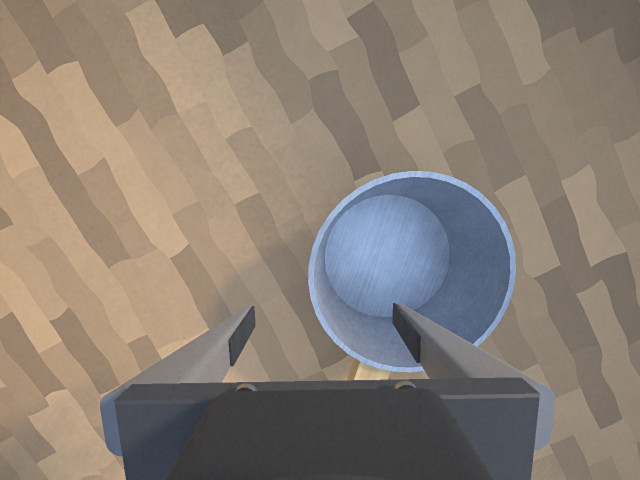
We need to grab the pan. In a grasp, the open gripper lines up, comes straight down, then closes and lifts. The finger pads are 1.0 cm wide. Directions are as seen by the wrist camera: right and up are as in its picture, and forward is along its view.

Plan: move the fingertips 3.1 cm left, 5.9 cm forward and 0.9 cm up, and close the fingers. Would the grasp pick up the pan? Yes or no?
Yes

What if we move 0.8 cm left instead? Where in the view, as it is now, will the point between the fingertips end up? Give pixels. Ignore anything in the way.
(306, 314)

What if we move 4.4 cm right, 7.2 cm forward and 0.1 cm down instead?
(378, 287)
